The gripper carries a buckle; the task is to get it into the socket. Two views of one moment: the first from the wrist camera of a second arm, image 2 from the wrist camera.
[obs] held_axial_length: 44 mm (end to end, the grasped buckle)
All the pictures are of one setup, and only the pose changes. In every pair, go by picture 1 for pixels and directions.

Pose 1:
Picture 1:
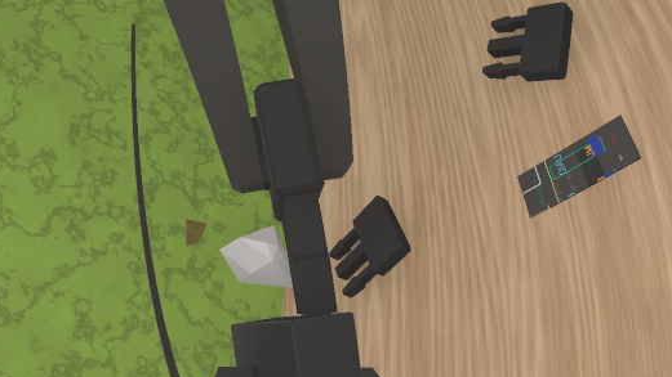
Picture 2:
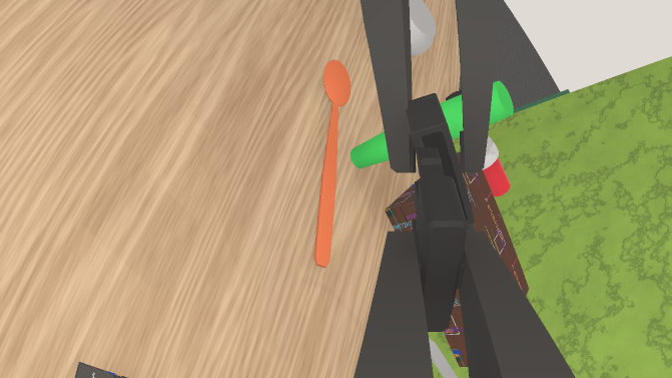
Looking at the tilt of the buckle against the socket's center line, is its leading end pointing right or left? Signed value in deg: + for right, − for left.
0
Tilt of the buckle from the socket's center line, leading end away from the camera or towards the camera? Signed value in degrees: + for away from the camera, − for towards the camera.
0
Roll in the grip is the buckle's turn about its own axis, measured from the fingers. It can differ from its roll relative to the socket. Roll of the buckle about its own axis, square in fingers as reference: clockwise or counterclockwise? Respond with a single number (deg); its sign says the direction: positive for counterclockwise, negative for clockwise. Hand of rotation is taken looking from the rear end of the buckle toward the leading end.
0
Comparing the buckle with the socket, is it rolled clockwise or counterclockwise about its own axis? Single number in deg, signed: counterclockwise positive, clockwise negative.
-20
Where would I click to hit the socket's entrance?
(283, 318)
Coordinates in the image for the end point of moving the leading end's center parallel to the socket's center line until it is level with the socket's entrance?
(315, 313)

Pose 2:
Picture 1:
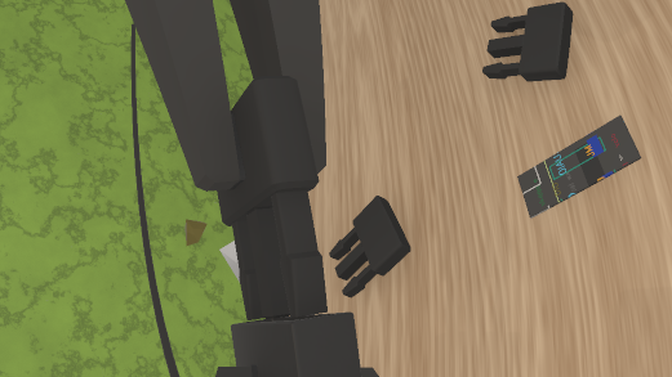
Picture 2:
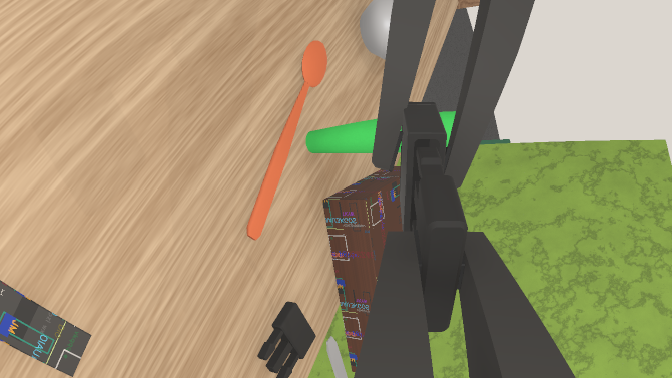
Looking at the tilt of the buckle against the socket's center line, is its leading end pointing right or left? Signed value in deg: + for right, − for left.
0
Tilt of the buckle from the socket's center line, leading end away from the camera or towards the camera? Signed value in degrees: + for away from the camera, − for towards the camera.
0
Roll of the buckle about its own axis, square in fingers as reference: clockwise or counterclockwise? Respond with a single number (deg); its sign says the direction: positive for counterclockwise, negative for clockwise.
0
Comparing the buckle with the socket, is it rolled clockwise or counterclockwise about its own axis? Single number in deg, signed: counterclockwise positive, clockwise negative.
0
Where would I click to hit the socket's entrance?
(283, 318)
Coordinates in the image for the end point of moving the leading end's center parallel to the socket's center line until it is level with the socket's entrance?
(283, 318)

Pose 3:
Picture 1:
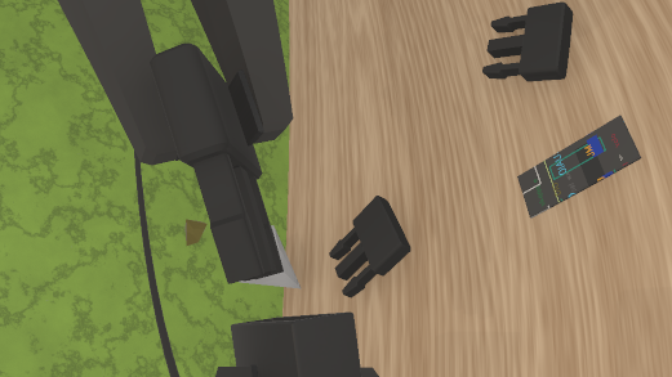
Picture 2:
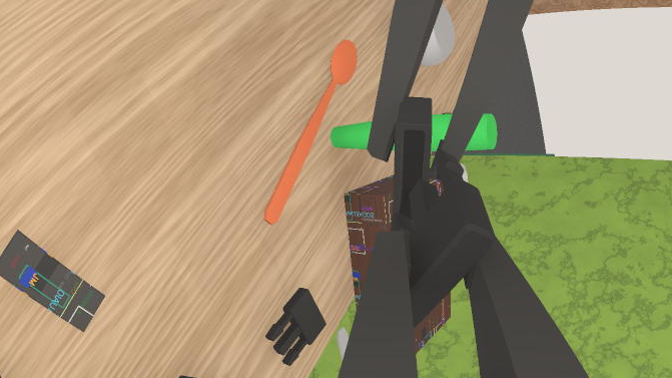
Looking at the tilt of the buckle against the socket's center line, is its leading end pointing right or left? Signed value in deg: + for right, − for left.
7
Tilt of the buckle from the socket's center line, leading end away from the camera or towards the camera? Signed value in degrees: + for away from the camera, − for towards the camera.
2
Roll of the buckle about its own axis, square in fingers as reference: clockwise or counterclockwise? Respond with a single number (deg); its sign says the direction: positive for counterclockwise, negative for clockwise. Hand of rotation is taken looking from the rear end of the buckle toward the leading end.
-29
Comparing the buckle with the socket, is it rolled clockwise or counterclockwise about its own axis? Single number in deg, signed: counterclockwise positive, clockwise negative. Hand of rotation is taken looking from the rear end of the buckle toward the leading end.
-29
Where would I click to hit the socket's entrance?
(283, 318)
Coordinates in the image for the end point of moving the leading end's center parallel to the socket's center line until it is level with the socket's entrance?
(266, 321)

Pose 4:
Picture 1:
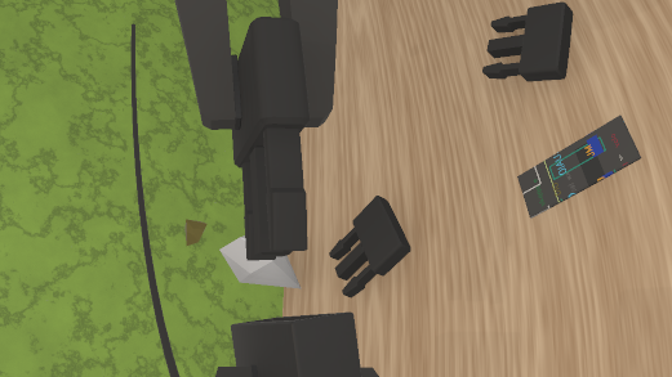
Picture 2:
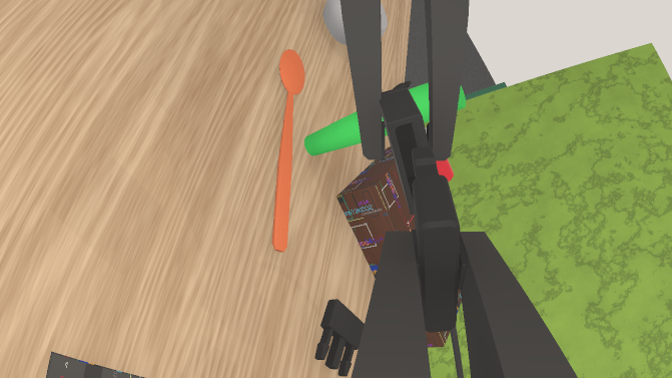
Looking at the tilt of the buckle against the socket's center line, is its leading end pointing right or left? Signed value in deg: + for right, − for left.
-7
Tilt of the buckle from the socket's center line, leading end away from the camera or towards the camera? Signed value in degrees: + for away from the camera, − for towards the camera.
1
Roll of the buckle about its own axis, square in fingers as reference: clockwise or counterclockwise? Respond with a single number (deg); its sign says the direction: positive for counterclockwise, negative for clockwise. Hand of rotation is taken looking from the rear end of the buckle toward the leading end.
6
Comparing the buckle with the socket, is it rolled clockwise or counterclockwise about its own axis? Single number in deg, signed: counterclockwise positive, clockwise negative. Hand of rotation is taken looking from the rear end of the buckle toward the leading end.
-8
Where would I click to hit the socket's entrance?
(283, 318)
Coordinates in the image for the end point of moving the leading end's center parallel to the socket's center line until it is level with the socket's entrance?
(283, 318)

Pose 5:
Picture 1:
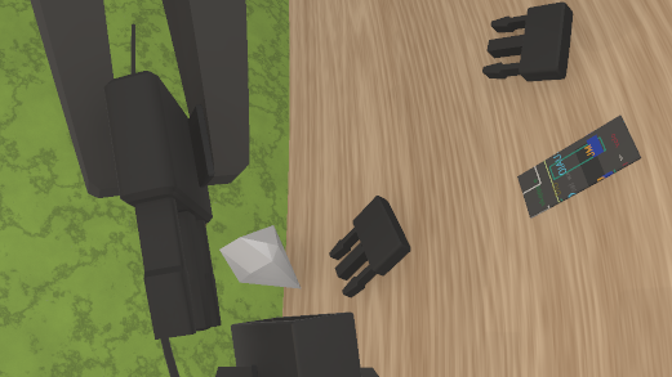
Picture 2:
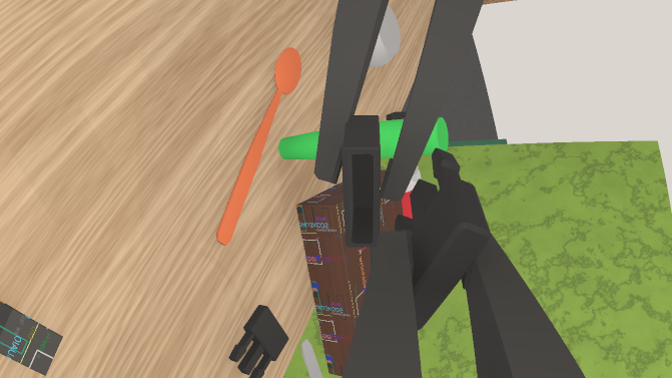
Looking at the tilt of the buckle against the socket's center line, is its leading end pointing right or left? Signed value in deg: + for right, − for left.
0
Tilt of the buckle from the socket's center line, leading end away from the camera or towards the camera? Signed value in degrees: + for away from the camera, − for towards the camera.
0
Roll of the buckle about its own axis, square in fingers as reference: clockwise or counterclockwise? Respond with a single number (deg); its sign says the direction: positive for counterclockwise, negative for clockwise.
-23
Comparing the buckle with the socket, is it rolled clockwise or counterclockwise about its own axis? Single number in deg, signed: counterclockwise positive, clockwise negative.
-23
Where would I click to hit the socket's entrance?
(283, 318)
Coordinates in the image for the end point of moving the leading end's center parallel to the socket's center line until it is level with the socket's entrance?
(193, 333)

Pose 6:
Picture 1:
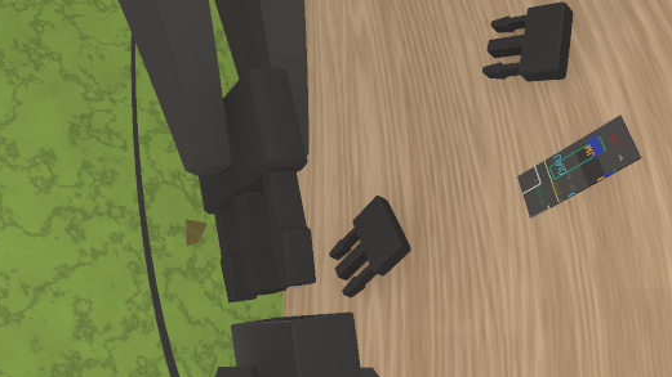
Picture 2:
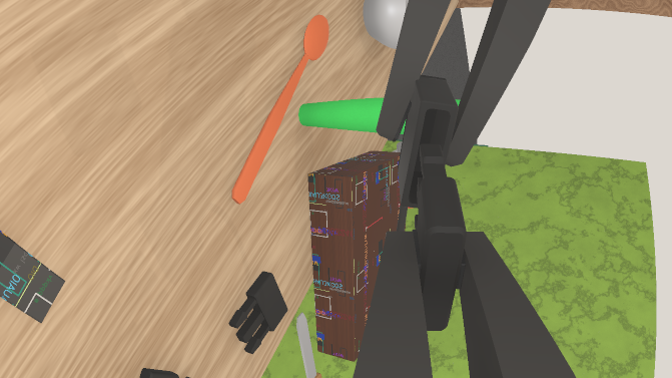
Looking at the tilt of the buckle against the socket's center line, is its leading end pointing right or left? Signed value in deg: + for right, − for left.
0
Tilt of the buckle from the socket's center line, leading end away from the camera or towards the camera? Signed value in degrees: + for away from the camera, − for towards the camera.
-2
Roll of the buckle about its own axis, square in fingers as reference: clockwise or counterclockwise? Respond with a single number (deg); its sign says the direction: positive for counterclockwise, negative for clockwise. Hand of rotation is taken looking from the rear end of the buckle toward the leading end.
0
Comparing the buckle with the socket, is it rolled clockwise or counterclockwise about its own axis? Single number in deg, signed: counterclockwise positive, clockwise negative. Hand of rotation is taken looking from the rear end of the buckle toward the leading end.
7
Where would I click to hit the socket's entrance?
(283, 318)
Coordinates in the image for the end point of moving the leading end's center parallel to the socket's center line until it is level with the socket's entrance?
(271, 319)
